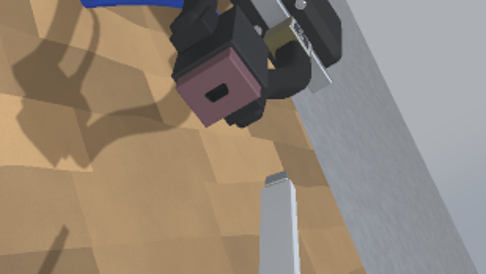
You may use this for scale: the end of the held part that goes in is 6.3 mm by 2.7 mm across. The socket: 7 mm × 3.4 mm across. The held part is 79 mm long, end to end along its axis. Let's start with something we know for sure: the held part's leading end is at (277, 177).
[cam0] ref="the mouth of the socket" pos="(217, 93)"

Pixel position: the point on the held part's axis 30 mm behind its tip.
(279, 249)
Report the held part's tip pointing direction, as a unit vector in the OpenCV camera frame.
[0.08, -0.43, 0.90]
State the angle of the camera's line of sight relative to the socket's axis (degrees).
28 degrees
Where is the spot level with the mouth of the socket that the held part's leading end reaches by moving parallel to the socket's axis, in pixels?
(277, 146)
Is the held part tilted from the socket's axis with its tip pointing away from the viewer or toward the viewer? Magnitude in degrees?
0 degrees
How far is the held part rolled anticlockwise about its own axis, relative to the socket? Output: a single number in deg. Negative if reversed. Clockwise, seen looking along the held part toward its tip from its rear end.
-10
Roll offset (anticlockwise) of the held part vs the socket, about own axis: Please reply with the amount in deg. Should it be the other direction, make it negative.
-10
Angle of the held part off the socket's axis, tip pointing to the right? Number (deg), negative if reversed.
0
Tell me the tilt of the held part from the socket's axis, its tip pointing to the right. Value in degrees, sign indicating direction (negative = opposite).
0
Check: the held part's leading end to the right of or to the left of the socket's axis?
Right
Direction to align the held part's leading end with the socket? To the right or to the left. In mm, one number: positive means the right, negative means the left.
-18.2
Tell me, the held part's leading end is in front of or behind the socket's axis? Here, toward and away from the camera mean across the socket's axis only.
Behind
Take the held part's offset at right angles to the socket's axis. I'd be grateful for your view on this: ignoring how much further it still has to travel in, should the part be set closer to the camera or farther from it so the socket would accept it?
closer
